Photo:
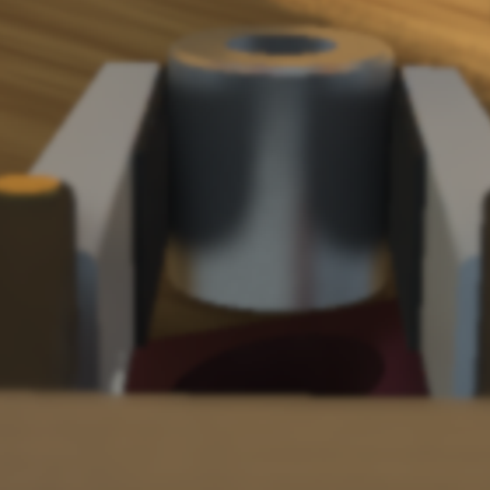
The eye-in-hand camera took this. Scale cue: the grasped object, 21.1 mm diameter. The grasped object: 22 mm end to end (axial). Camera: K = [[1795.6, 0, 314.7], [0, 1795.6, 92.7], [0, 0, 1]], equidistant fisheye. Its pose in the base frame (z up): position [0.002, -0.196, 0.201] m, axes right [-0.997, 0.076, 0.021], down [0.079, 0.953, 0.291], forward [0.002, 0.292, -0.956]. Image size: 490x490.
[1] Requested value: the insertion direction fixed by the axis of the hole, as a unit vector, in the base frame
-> [-0.10, 1.00, 0.00]
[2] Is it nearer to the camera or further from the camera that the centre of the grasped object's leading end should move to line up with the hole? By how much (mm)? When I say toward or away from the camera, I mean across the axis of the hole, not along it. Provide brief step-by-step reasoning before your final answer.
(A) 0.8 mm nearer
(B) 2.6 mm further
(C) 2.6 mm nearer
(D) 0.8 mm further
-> Leading end at [277, 273], hole at [275, 382]
Gap along the axis ≈ 10.1 mm
Pushed straight in, it lands at [296, 366]
Its miss has a component of 11.6 px further from the camera
Scale that way ≈ 4.4 px/mm
Offset = 11.6 / 4.4 = 2.6 mm
Final answer: C
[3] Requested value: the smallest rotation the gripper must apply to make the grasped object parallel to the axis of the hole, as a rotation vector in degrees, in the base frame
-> [-4, 0, 11]
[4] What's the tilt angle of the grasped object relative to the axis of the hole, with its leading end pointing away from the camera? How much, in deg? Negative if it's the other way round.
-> -4
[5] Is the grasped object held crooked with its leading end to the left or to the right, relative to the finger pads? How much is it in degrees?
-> 0°
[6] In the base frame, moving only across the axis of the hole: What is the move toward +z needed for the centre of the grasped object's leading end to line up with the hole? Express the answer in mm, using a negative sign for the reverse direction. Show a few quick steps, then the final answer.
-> Move to the right ≈ -2.3 mm, along [-0.99, -0.10, -0.08]
Move further from the camera ≈ -2.6 mm, along [0.08, 0.01, -1.00]
z: -2.3 × -0.08 + -2.6 × -1.0 = 2.8 mm
Final answer: 2.8
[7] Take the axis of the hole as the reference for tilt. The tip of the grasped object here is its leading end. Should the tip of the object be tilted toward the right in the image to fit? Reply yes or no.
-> yes
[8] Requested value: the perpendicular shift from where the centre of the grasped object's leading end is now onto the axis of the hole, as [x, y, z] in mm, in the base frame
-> [2.1, 0.2, 2.8]
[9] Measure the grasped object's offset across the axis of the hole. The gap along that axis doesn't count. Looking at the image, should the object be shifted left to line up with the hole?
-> Yes
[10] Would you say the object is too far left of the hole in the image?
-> No
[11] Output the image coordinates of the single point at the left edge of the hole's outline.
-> [167, 404]
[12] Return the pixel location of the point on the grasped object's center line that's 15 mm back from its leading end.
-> [279, 121]
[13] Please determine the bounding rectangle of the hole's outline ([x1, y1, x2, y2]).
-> [167, 333, 384, 437]
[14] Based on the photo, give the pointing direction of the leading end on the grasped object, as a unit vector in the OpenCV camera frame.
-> [-0.02, 0.98, 0.22]
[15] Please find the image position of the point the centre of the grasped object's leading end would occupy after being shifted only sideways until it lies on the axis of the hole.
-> [256, 288]
